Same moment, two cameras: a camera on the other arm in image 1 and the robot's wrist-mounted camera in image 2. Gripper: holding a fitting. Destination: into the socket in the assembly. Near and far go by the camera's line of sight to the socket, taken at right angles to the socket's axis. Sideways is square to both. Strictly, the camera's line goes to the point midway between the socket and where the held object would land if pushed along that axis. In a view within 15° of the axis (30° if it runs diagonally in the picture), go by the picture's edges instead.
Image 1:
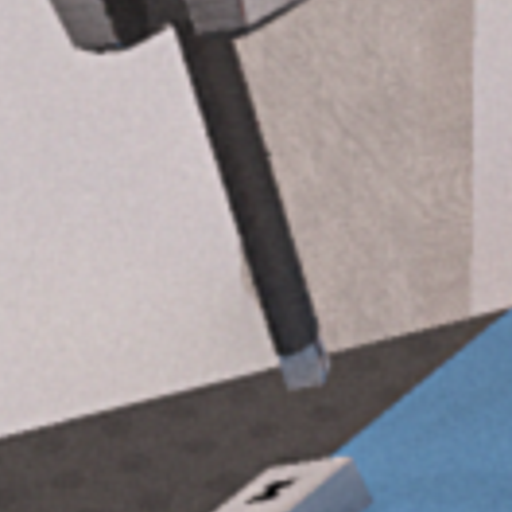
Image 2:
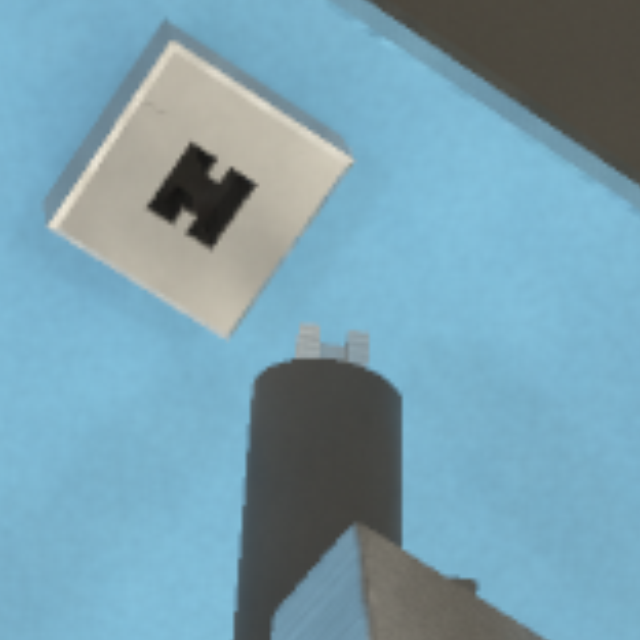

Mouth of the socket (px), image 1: (271,491)
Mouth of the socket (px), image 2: (201,196)
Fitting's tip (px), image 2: (328,356)
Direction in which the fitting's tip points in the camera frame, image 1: [0.30, 0.85, 0.45]

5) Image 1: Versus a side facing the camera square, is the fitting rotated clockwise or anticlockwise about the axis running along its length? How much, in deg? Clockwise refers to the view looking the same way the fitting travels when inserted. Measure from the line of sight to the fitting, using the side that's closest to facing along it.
Can't tell exactly from this view: somewhere between 37° clockwise and 12° anticlockwise. I'd look again from closer, or from another side.
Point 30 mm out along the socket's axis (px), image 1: (139,224)
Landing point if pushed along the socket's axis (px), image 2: (311,313)

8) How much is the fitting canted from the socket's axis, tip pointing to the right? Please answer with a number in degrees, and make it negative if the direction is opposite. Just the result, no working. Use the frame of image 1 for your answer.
-8

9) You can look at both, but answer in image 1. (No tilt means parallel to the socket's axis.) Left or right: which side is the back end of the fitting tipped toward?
Right

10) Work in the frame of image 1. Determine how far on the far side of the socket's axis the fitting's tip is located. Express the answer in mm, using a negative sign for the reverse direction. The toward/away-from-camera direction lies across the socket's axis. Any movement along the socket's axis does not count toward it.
+4

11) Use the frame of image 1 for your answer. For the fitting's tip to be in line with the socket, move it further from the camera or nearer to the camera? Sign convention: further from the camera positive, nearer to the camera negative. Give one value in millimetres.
-4
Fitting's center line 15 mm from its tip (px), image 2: (323,496)

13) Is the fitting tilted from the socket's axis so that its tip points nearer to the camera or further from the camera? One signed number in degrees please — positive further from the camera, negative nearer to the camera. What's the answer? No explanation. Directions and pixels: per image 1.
+11

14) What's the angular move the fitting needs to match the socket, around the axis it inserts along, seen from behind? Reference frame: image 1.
26 degrees clockwise

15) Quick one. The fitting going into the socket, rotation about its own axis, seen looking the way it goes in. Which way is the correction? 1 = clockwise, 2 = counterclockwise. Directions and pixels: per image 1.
1
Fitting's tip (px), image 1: (309,379)
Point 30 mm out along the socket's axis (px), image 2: (260,367)
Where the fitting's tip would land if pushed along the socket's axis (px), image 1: (340,444)
